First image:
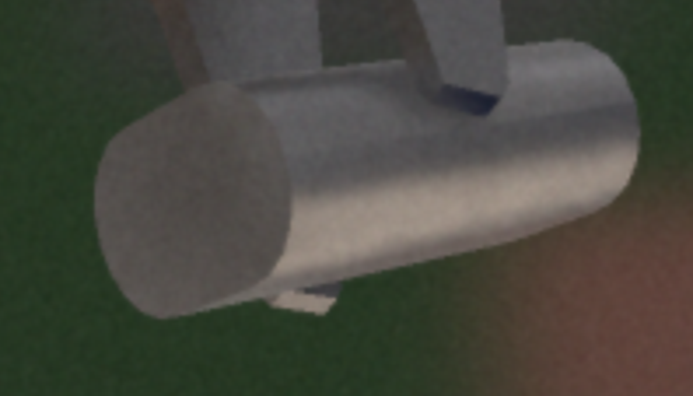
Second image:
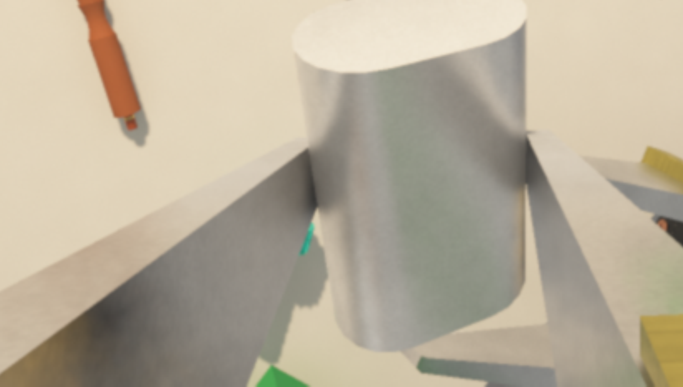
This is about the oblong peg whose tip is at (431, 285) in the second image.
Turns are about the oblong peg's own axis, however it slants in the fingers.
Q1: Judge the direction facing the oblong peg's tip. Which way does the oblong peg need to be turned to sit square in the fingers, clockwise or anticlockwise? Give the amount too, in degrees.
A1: Anticlockwise, 23°

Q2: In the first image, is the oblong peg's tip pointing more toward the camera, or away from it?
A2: Toward

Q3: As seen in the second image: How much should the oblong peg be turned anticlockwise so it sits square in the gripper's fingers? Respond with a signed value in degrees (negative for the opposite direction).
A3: -23

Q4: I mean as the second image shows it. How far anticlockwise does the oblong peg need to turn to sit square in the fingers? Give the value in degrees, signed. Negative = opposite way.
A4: -23
